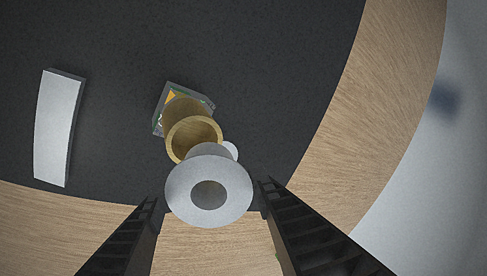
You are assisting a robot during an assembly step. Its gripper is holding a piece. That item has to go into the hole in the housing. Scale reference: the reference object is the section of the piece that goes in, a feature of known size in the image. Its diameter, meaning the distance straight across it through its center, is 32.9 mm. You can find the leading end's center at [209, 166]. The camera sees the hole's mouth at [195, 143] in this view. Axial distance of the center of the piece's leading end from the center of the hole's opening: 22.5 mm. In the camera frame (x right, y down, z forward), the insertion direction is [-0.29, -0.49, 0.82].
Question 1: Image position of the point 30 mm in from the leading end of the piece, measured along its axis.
[208, 192]
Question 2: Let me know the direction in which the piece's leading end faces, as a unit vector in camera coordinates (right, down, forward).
[-0.02, -0.37, 0.93]
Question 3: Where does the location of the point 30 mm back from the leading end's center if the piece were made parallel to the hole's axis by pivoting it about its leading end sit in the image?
[224, 197]
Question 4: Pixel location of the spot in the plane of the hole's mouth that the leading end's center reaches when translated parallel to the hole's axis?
[200, 148]
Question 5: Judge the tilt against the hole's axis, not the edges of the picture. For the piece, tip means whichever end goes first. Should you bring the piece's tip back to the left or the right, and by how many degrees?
The left, 12°
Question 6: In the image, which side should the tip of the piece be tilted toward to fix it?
Left
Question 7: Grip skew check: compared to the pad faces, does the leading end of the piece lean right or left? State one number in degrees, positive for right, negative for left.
0
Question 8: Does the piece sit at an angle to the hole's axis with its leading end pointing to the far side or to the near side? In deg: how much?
far side, 15°
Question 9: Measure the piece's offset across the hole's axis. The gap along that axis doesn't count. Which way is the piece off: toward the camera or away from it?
Away from the camera, 6.5 mm.
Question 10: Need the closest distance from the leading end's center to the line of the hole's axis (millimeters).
6.8 mm
